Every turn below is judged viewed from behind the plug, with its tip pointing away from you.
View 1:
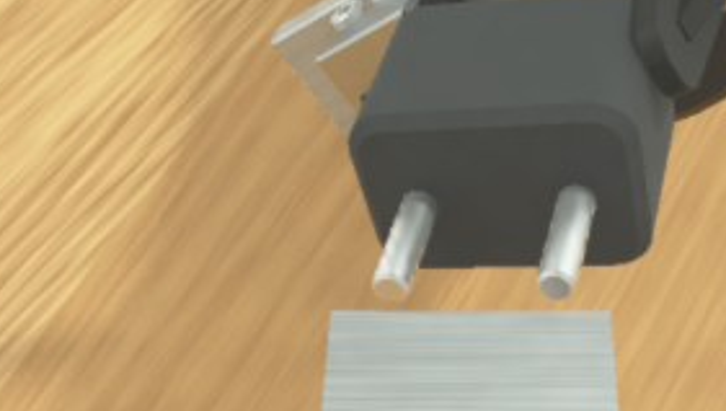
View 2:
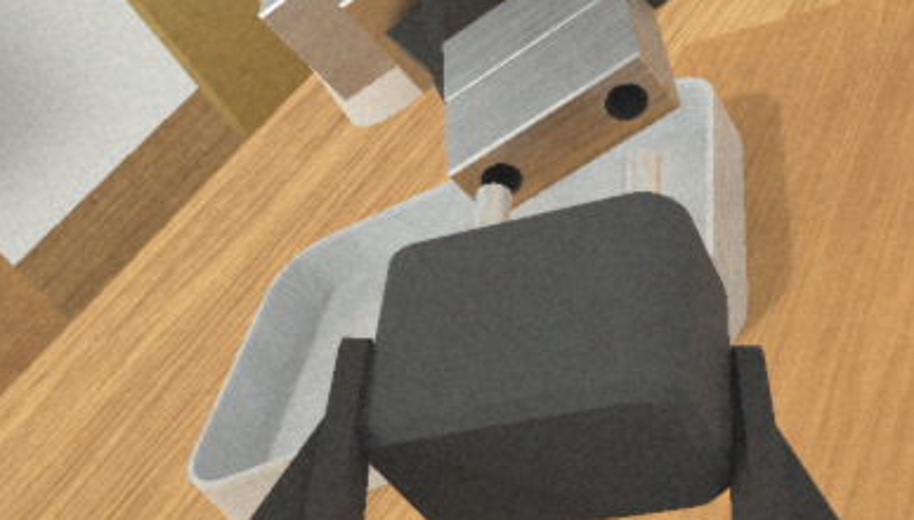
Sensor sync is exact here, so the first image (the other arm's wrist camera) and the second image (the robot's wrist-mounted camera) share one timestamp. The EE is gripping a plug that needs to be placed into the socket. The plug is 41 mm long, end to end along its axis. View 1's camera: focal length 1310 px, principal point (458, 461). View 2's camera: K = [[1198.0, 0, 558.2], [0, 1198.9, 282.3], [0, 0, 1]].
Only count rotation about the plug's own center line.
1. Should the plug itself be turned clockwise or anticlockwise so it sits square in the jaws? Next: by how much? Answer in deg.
clockwise, 23°
